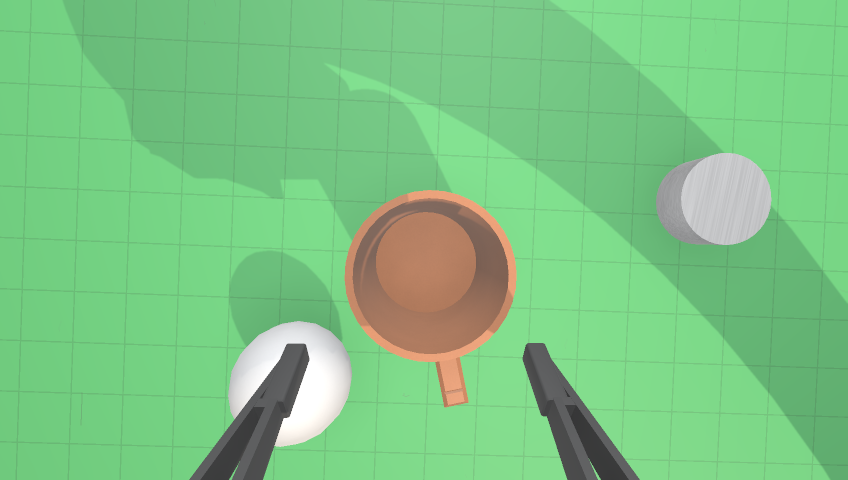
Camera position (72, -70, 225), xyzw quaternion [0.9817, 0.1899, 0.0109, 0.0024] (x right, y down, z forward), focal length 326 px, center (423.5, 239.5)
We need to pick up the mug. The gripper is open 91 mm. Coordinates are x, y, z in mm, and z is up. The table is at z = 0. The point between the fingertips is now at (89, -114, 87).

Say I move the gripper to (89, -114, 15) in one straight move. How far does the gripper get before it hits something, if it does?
About 49 mm

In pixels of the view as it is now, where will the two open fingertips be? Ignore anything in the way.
(346, 311) and (487, 311)

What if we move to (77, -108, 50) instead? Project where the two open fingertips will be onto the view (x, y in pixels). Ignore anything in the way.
(315, 306) and (485, 307)

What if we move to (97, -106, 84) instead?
(334, 337) and (544, 337)

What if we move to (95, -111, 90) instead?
(321, 350) and (540, 349)

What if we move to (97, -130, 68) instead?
(323, 373) and (513, 373)

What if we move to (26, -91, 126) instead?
(92, 245) and (400, 247)

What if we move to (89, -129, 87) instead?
(295, 383) and (510, 382)

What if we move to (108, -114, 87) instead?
(349, 367) and (563, 367)

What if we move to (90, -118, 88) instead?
(305, 359) and (521, 359)
